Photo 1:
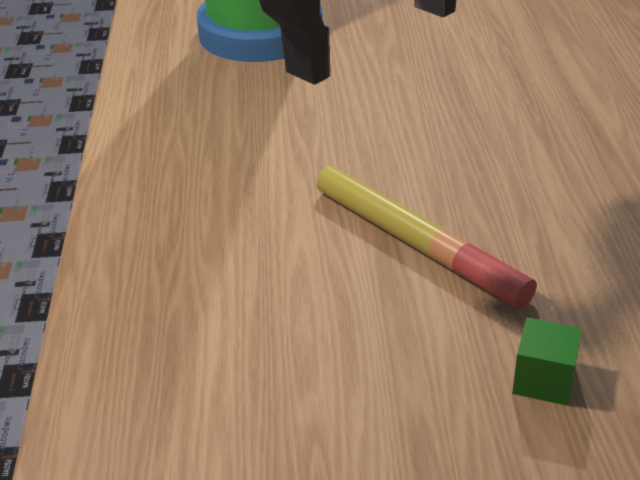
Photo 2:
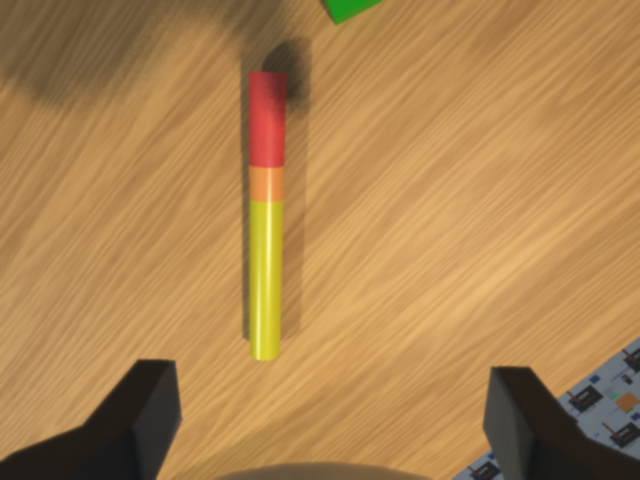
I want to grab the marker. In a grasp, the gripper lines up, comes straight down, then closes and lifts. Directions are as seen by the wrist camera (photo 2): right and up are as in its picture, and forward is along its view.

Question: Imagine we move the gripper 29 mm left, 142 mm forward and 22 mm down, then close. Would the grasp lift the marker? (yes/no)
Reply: yes

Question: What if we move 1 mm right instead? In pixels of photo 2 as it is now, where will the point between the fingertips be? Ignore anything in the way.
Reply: [334, 393]

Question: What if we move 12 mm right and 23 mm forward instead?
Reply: [370, 366]

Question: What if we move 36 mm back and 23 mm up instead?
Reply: [336, 324]

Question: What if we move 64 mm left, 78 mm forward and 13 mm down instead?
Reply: [167, 361]

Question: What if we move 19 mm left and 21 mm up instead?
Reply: [250, 306]
